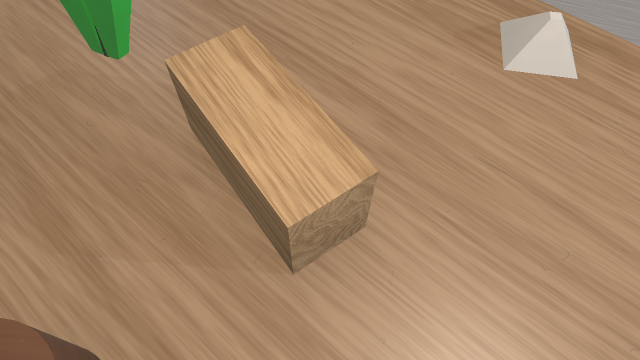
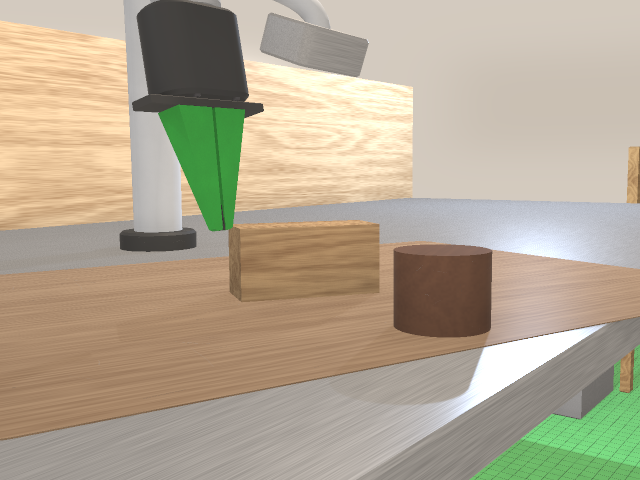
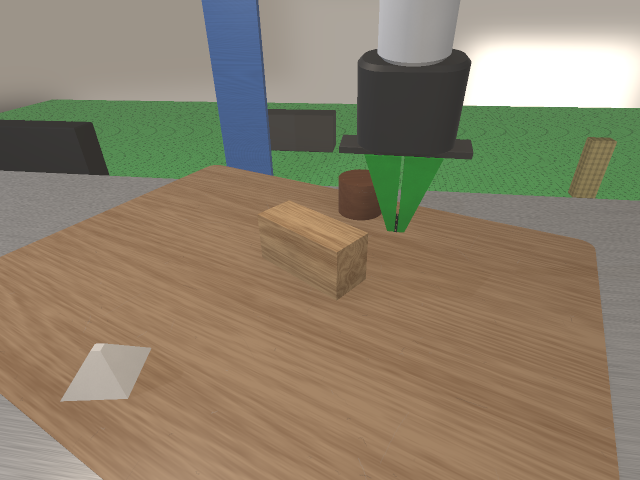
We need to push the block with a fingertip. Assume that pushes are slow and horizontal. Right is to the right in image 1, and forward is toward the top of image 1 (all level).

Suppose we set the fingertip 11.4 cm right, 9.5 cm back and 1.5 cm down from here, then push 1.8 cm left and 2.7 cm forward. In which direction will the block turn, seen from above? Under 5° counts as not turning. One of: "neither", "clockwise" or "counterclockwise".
neither
